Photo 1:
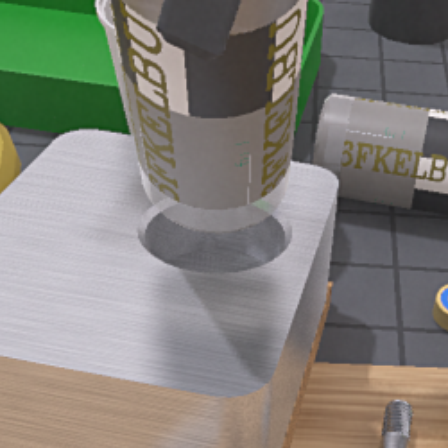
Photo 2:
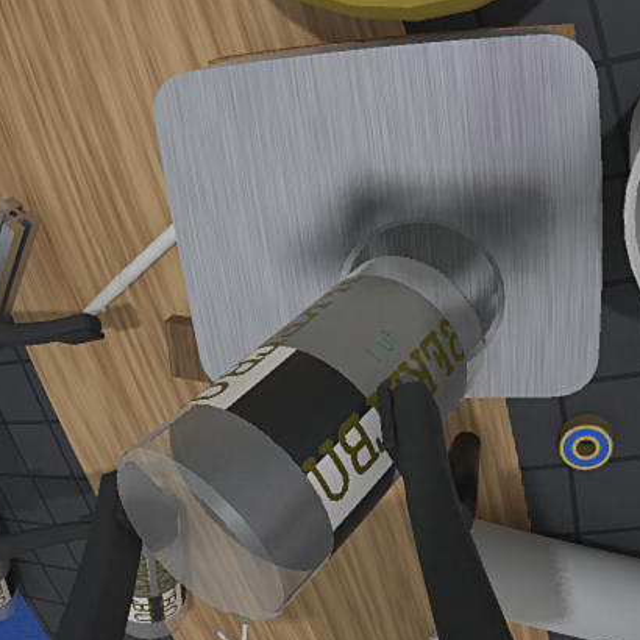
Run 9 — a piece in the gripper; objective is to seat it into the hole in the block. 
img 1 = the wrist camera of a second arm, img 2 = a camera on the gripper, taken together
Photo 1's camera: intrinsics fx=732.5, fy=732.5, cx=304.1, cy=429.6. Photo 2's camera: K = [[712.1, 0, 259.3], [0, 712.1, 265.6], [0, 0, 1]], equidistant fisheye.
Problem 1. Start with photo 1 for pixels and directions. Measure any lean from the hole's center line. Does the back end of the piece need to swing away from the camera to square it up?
Yes
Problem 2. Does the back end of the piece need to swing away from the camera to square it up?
Yes
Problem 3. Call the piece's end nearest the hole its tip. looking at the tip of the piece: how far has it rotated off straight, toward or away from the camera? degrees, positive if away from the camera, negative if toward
+23°
